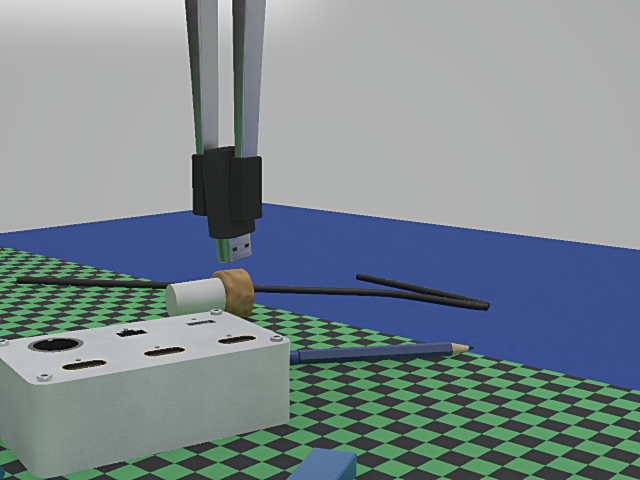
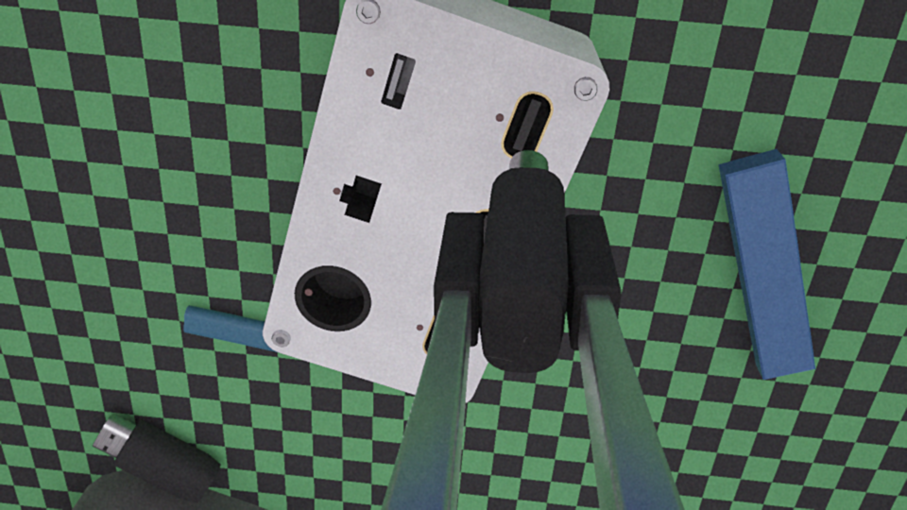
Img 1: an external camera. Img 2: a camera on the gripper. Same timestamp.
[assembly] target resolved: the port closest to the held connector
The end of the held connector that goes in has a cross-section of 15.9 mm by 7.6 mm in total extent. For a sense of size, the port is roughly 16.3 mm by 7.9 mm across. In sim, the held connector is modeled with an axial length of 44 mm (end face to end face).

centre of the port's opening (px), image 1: (237, 339)
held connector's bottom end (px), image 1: (234, 257)
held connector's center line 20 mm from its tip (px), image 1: (230, 208)
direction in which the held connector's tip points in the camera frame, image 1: [0.07, 0.97, 0.22]
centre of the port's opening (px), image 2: (526, 126)
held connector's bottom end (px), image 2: (527, 187)
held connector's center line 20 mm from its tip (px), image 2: (525, 242)
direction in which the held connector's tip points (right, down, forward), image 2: [0.11, -0.55, 0.83]
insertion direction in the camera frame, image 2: [0.08, -0.47, 0.88]
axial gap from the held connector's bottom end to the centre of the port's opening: 33.7 mm
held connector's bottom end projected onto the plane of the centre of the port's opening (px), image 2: (525, 130)
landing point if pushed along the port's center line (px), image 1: (235, 340)
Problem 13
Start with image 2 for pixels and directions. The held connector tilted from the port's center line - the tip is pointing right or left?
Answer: right
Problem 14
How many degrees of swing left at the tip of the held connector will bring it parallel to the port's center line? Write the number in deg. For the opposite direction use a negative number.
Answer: 2
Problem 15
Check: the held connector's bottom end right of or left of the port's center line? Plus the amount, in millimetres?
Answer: 0.3 mm left
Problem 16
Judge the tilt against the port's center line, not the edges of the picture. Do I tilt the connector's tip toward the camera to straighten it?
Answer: No.
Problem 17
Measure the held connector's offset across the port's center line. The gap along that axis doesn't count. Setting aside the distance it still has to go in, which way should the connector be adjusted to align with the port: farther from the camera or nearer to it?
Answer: Nearer
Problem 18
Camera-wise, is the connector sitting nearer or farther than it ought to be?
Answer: farther
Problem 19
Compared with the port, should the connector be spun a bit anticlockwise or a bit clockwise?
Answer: clockwise
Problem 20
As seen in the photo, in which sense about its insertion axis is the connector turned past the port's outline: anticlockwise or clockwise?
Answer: anticlockwise
